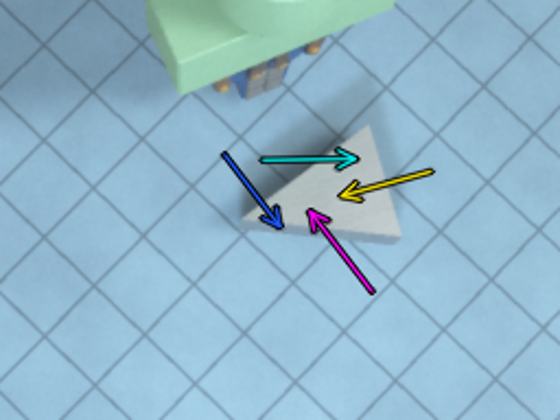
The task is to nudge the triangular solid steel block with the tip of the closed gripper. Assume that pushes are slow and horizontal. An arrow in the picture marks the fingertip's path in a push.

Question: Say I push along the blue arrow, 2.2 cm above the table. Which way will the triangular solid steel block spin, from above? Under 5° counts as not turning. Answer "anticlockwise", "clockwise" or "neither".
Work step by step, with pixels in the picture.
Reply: The push goes from (224, 154) to (280, 226).
In the picture, it goes mostly down.
The center of mass is at (334, 198). Projected to the push's height, it's at (336, 194).
The push's line passes left of the center of mass.
Pushing down, left of the center of mass, turns it counterclockwise.
Answer: anticlockwise
